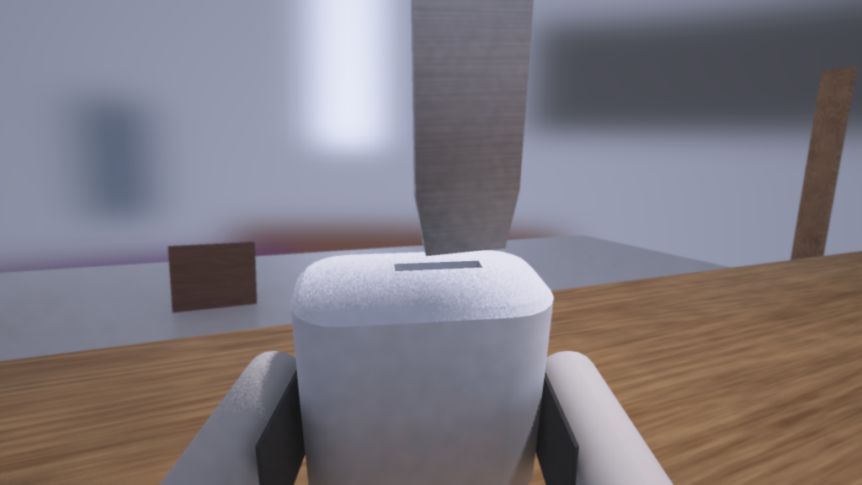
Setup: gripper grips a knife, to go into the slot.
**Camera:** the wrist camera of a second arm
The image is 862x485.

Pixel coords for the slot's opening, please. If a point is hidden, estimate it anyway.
[438, 265]
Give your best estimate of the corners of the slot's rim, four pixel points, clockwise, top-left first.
[393, 263], [478, 260], [482, 267], [395, 271]
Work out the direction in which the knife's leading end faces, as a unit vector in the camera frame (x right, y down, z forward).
[0.00, 0.92, 0.39]
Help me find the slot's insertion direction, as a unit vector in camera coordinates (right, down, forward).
[-0.01, 0.94, 0.35]
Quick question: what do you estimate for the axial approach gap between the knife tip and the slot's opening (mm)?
10.9 mm
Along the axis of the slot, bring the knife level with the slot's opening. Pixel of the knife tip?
[462, 324]
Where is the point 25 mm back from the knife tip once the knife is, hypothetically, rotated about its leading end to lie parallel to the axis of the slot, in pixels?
[474, 44]
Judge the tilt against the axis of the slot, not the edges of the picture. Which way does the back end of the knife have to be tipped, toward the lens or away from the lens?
Away from the lens
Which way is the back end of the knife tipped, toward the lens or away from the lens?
Toward the lens
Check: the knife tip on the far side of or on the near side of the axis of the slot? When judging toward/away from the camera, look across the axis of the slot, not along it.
Near side
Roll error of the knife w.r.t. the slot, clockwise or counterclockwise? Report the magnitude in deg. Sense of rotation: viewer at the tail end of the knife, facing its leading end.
Counterclockwise, 6.2 degrees
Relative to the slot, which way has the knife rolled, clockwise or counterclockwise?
Counterclockwise
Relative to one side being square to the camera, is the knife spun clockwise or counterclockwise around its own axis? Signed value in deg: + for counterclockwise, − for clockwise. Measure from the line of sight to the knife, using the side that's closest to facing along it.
18.3
